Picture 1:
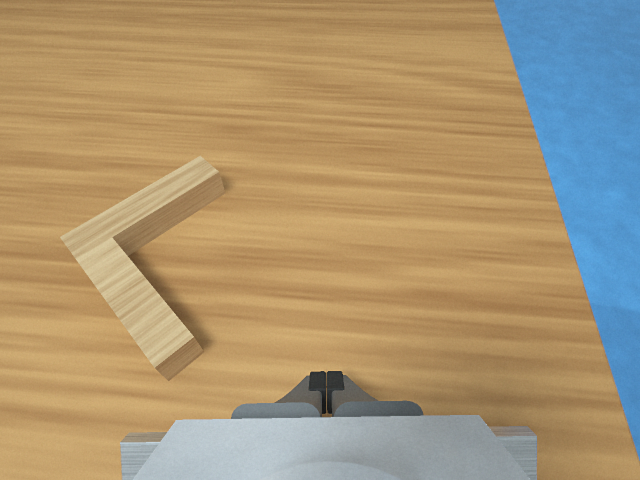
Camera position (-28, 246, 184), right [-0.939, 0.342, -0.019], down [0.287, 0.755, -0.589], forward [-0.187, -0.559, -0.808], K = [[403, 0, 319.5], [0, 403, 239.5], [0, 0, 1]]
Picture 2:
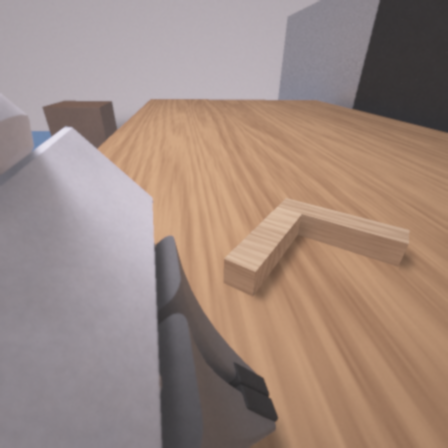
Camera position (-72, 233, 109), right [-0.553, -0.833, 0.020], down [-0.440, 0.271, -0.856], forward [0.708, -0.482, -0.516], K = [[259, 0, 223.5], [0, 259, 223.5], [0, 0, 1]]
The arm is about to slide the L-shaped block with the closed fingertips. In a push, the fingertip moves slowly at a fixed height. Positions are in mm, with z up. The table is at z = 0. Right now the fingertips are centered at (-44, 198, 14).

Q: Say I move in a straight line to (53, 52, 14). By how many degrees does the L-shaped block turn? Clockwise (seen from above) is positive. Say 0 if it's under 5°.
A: 0

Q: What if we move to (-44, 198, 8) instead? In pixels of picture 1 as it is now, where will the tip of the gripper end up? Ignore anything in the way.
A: (325, 386)

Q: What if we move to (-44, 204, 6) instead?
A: (331, 400)
